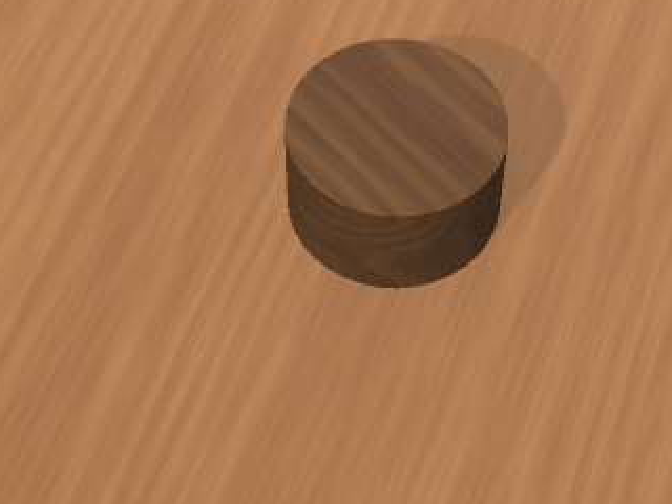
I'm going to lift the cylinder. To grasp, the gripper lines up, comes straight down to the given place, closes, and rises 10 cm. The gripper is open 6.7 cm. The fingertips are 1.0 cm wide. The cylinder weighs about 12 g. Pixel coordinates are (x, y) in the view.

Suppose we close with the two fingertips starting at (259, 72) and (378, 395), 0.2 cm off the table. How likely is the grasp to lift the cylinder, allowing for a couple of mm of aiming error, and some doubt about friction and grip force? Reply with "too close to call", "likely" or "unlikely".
too close to call
